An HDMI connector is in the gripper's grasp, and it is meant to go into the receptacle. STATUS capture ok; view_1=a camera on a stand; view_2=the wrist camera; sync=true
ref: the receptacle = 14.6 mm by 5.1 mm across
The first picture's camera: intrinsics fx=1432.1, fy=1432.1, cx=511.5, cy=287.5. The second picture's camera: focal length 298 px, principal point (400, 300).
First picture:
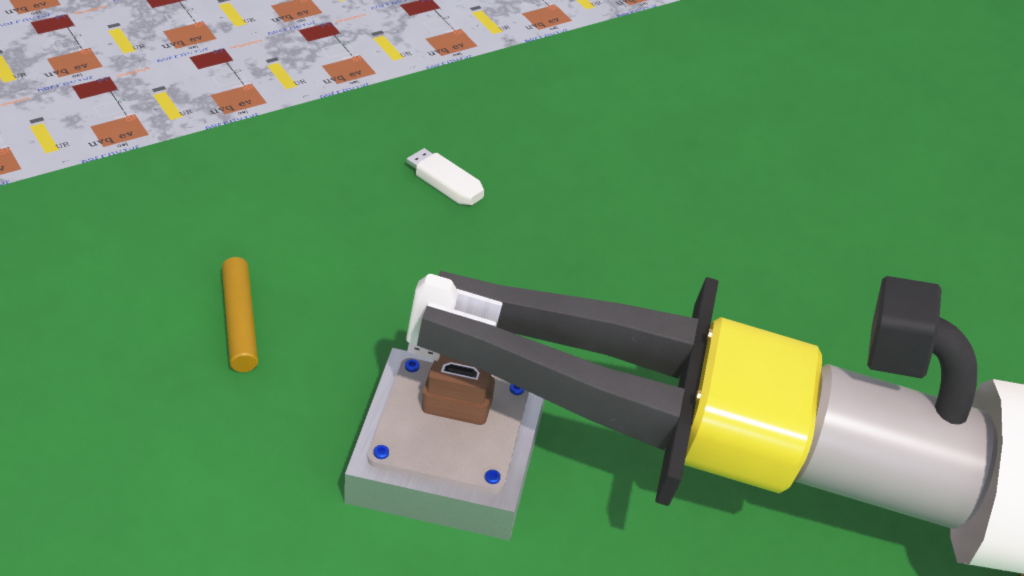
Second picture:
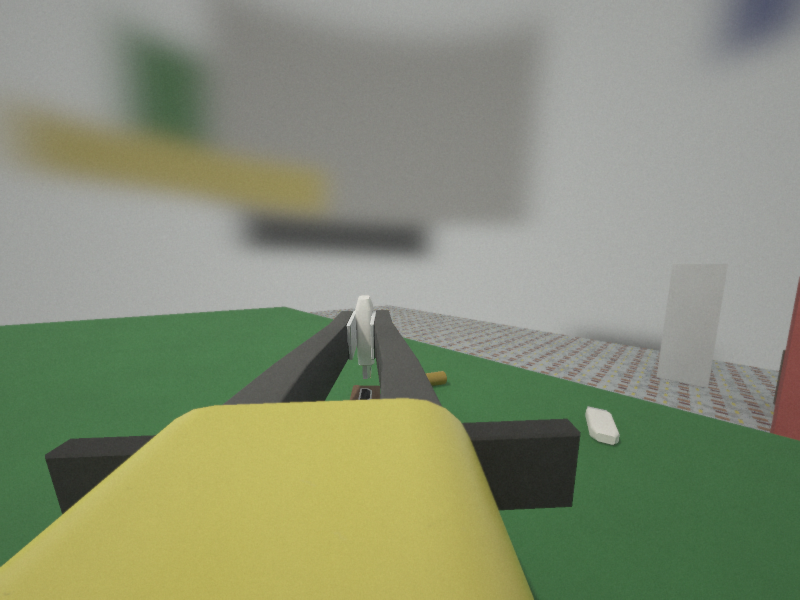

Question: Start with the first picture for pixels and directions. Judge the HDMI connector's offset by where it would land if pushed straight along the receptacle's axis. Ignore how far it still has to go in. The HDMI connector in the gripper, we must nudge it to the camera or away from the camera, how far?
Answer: To the camera, 3 mm.

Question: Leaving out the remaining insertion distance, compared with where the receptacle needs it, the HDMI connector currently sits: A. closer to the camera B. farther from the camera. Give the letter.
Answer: B

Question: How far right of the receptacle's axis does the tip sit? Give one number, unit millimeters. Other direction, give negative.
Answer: -17

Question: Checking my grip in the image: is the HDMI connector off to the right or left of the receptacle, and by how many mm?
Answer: Left, 17 mm

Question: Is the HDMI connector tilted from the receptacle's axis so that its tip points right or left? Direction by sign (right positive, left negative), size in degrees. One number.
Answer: -5

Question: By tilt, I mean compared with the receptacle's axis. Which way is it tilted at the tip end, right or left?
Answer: left

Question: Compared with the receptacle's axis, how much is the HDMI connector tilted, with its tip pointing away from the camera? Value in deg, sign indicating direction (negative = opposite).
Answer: +5

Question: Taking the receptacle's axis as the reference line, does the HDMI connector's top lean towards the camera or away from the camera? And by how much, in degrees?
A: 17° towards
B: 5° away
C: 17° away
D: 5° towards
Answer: D
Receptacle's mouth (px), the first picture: (460, 370)
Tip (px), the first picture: (423, 353)
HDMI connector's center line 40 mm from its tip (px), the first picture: (436, 293)
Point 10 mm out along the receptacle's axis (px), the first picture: (462, 354)
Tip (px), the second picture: (367, 373)
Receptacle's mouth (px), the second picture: (365, 394)
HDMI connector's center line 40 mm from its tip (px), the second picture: (364, 310)
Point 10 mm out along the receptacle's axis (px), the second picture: (366, 377)
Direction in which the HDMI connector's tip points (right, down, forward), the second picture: [0.02, 0.98, 0.21]
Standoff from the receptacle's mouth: 6 mm
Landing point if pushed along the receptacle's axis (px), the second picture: (367, 382)
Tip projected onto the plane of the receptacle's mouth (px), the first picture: (423, 362)
